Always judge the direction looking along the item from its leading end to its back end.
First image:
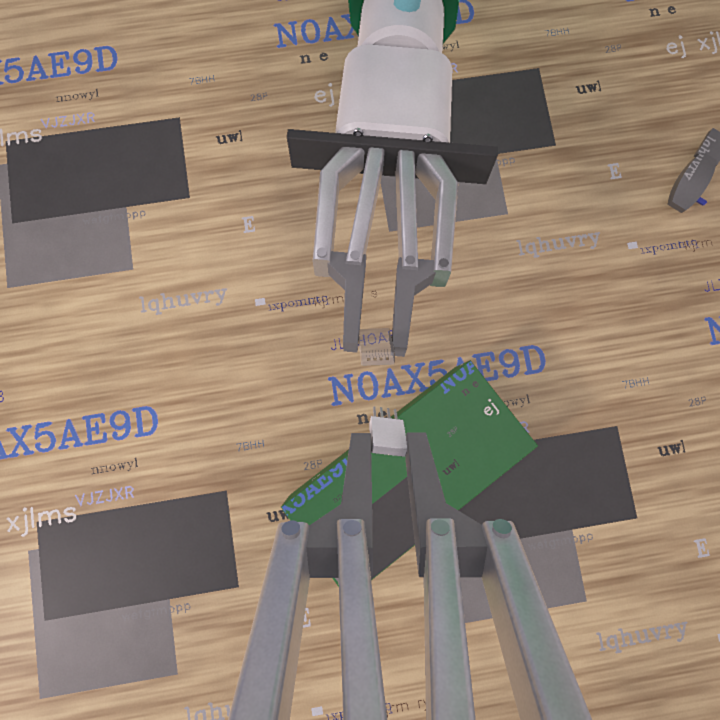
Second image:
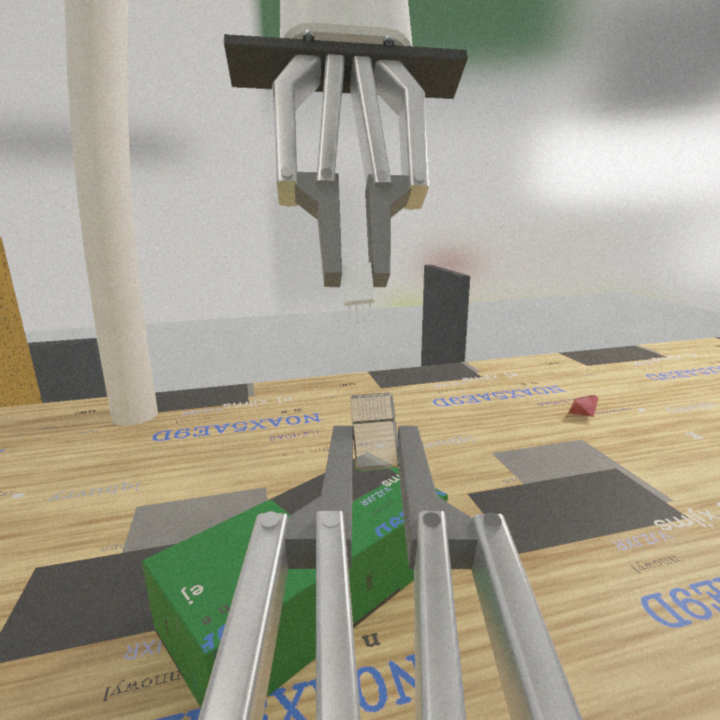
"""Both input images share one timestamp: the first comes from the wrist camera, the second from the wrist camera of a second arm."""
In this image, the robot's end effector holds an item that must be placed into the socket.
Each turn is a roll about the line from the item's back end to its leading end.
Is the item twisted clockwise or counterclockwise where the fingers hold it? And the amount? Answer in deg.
counterclockwise, 11°
